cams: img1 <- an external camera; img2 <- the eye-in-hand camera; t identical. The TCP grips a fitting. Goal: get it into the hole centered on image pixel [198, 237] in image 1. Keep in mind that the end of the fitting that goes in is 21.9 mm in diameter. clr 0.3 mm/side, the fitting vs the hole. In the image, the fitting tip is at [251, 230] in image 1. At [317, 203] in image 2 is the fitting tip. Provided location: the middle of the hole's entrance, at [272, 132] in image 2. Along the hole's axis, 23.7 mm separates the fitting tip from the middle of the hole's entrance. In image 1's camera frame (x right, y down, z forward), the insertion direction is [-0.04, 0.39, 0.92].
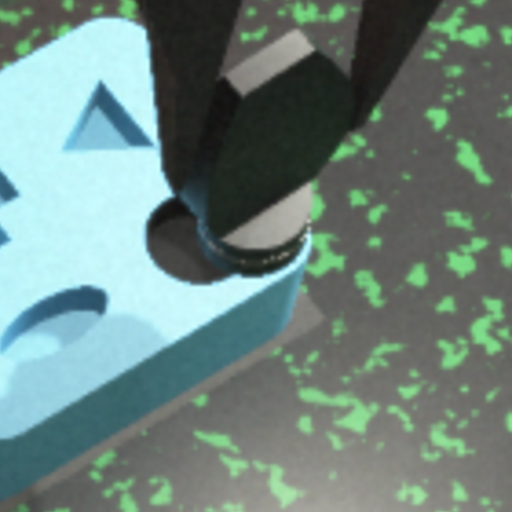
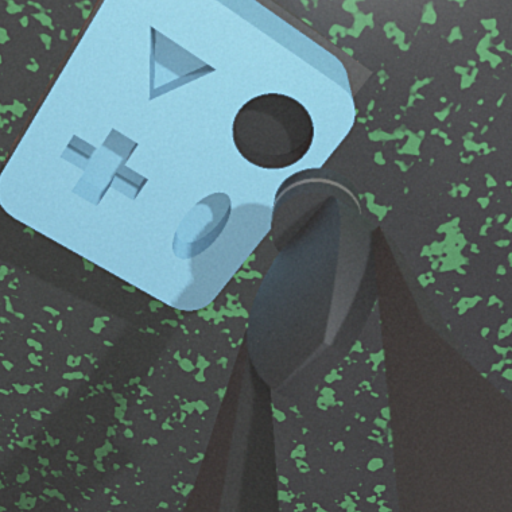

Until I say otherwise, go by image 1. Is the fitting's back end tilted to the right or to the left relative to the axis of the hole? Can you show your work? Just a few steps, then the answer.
Tip at [251, 230]
50 mm back along its center line: [266, 93]
If it were straight, that would be at [288, 80]
The difference has a component of 19.0 px to the left
At about 5.59 px/mm, that's 19.0 / 5.59 = 3.4 mm
Its back end leans asin(3.4 / 50) = 4° that way, so its tip points to the right
Answer: left
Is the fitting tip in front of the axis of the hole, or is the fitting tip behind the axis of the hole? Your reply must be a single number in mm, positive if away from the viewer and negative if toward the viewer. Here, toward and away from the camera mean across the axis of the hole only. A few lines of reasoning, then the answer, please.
Image 1: tip at [251, 230], hole at [198, 237]
Image 2: tip at [317, 203], hole at [272, 132]
Let g be the gap along the axis, d the offset away from image 1's camera, and s the offset to the right in image 1
s ≈ 10.2 mm
In image 1 it looks 3.4 mm out along the axis: 0.54 g + 0.84 d - 0.01 s = 3.4
In image 2 it looks 17.7 mm out along the axis: 0.38 g - 0.91 d - 0.14 s = 17.7
Solving: g = 23.8 mm, d = -11.1 mm
Answer: -11.1
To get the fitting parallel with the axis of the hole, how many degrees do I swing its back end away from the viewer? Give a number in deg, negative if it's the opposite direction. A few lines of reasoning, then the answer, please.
If it were straight, the fitting would be seen about 33° from end-on
It's seen about 29° from end-on
Its back end leans 33 - 29 = 4° toward the viewer, so its tip points away from the viewer
Answer: 4
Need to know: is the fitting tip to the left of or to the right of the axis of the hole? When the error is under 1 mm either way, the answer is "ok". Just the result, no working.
right
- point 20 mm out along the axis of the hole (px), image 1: [209, 183]
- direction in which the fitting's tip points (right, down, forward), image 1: [0.04, 0.34, 0.94]
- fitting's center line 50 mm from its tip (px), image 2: [311, 336]
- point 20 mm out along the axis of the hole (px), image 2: [272, 162]
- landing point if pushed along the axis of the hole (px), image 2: [313, 164]
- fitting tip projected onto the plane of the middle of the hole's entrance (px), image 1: [236, 293]
